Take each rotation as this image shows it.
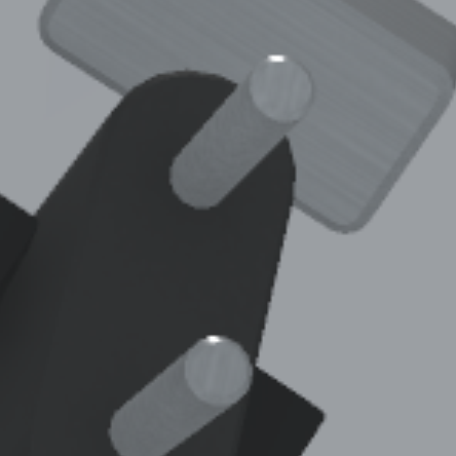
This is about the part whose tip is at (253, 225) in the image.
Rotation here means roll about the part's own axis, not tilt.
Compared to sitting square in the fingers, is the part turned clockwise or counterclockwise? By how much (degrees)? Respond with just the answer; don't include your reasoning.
19° counterclockwise
